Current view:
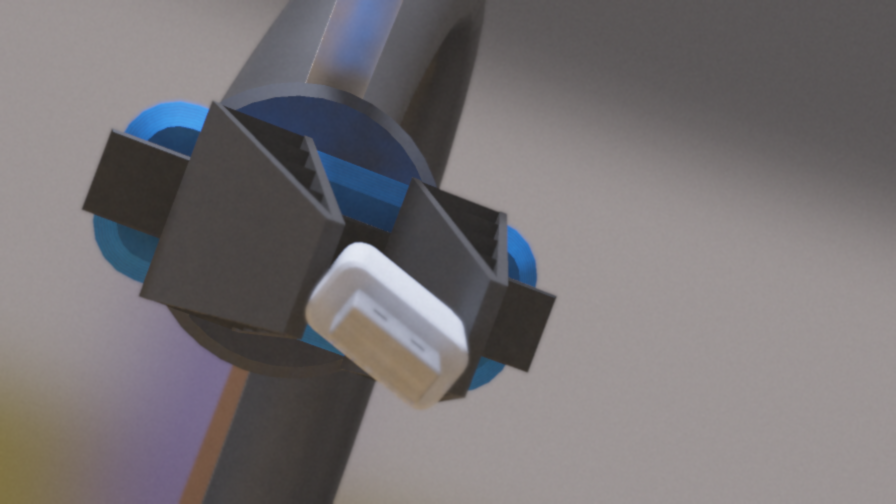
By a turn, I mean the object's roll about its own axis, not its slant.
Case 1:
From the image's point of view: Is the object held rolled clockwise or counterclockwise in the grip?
clockwise
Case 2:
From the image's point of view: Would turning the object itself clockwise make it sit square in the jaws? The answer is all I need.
no
